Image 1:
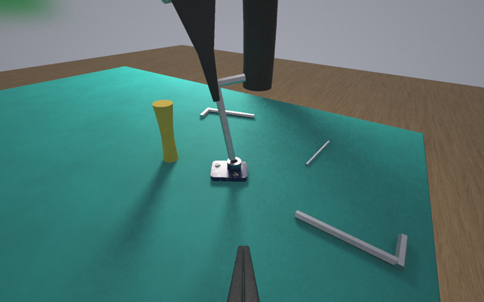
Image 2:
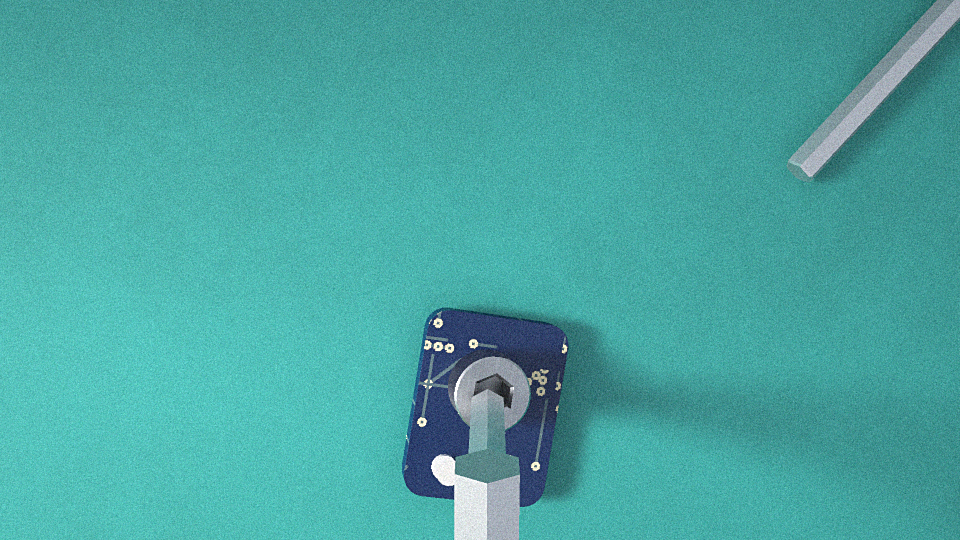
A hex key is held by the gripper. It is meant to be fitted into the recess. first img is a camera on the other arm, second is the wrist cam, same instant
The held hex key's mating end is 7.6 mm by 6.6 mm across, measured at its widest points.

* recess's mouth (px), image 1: (234, 160)
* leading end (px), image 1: (232, 159)
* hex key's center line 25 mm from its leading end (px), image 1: (228, 139)
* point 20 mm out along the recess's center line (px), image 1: (234, 145)
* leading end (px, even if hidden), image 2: (487, 405)
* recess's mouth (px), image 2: (493, 395)
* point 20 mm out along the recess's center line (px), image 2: (514, 418)
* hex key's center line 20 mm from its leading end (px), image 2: (487, 448)
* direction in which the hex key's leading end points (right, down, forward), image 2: [0.01, -0.25, 0.97]
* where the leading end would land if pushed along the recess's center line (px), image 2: (486, 404)
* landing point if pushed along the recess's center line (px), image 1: (232, 160)
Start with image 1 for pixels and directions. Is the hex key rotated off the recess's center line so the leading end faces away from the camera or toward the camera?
toward
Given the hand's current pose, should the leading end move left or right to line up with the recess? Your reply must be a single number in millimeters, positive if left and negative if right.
-2
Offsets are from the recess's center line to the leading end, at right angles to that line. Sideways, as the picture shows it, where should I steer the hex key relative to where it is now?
Further right
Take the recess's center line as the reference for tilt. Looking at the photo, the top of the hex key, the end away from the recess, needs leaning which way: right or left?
right
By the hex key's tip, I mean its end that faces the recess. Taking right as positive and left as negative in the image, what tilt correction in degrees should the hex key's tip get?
-12°
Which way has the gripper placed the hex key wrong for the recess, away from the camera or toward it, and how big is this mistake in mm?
Away from the camera, 1 mm.
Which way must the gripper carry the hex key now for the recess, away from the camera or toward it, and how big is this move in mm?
Toward the camera, 1 mm.
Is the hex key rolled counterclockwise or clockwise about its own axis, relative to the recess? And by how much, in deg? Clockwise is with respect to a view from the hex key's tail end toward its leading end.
10° counterclockwise
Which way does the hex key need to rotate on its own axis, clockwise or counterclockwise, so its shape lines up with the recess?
clockwise
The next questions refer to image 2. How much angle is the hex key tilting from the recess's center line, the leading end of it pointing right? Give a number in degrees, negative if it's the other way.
+11
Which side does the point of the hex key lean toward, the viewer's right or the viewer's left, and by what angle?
The viewer's right, 11°
